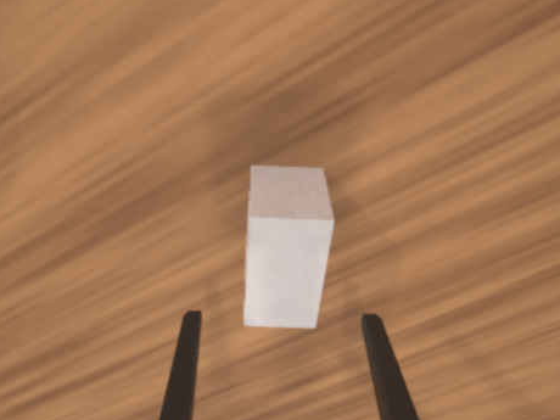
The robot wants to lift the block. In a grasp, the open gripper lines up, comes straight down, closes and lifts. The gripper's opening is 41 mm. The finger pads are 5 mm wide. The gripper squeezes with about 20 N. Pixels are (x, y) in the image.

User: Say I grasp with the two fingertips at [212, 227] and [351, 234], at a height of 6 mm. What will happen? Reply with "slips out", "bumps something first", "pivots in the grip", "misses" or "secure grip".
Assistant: secure grip
